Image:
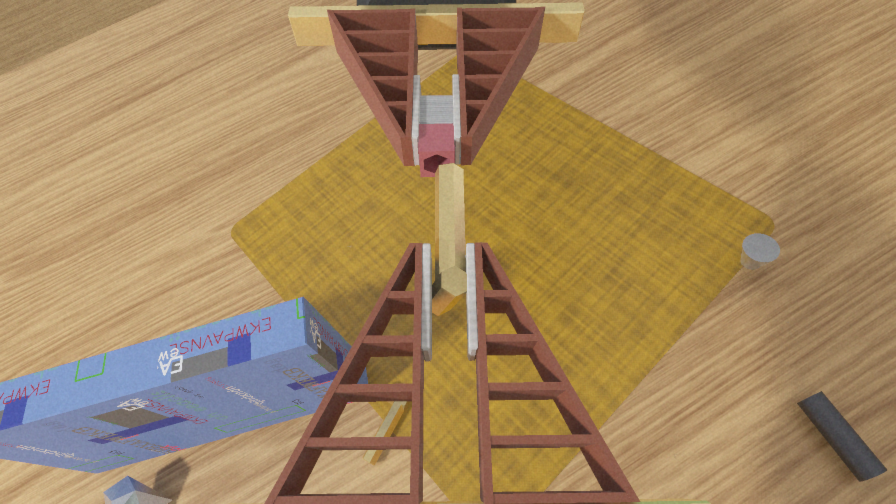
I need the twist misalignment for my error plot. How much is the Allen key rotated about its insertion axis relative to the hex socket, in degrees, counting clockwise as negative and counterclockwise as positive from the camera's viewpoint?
-17°

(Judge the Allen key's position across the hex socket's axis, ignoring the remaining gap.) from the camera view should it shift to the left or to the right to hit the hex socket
to the left

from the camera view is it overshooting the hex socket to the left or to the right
to the right

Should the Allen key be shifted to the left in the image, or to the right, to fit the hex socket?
It should be shifted to the left.

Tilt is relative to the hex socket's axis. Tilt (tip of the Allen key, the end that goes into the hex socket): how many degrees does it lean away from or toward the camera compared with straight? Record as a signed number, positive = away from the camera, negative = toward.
-6°

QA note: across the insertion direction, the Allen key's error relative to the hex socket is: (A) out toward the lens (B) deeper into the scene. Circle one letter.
A
